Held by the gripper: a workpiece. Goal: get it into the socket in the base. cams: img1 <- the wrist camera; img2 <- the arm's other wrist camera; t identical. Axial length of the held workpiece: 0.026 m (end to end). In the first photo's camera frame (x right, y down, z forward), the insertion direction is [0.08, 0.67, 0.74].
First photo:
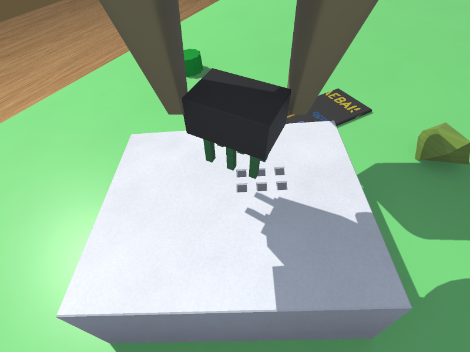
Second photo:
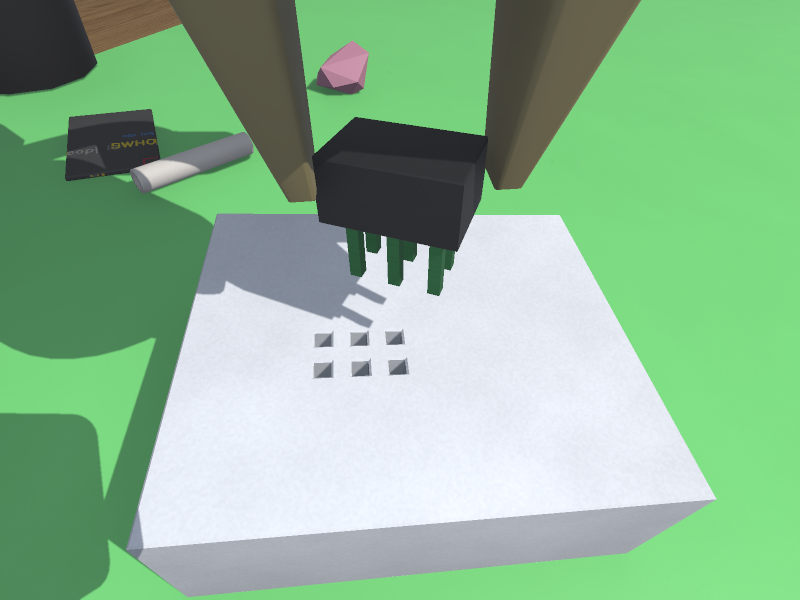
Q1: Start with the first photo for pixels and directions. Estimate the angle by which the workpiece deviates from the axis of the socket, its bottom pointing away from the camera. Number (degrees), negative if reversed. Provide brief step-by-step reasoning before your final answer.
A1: Bottom at (236, 159)
20 mm back along its center line: (237, 111)
If it were straight, that would be at (231, 109)
The difference has a component of 2.8 px closer to the camera
At about 2.0 px/mm, that's 2.8 / 2.0 = 1.4 mm
Its upper end leans asin(1.4 / 20) = 4° that way, so its bottom points farther from the camera
Answer: 4
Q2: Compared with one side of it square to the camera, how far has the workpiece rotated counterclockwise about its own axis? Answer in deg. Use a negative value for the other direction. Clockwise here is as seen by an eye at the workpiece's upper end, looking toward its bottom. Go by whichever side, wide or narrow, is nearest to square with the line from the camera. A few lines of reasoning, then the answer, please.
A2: Across its bottom, its midline runs from (213, 150) to (261, 168)
Square to the camera, that would run from (210, 158) to (263, 159)
So it's rolled about 26° clockwise
Answer: -26
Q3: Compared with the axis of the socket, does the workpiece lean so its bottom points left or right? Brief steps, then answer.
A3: Bottom at (236, 159)
20 mm back along its center line: (237, 111)
If it were straight, that would be at (231, 109)
The difference has a component of 5.7 px right
At about 3.5 px/mm, that's 5.7 / 3.5 = 1.6 mm
Its upper end leans asin(1.6 / 20) = 5° that way, so its bottom points left
Answer: left
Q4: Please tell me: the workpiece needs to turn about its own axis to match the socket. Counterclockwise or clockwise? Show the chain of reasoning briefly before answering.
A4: Across its bottom, its midline runs from (213, 150) to (261, 168)
Matched to the socket, that would run from (210, 159) to (263, 158)
So it's rolled about 26° clockwise
Answer: counterclockwise
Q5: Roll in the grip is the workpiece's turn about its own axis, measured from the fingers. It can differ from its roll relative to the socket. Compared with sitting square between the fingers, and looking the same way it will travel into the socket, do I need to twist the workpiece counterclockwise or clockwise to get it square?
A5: counterclockwise
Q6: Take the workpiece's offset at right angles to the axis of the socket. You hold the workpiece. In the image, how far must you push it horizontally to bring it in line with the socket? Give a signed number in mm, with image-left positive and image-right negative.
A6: -8.7 mm
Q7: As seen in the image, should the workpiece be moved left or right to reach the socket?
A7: Right
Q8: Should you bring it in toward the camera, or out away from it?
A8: Out away from it
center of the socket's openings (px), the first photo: (261, 179)
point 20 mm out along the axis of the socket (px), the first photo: (261, 141)
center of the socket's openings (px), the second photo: (359, 352)
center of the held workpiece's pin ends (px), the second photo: (402, 269)
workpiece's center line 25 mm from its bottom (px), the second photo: (402, 151)
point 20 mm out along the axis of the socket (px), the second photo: (361, 288)
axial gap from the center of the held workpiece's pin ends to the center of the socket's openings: 18.7 mm
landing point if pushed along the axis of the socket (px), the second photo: (395, 327)
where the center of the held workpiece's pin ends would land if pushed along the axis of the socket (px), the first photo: (240, 193)
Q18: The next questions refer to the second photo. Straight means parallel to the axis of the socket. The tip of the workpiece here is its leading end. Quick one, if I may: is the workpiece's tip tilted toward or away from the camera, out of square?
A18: Toward
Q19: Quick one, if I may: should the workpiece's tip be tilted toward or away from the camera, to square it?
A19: Away
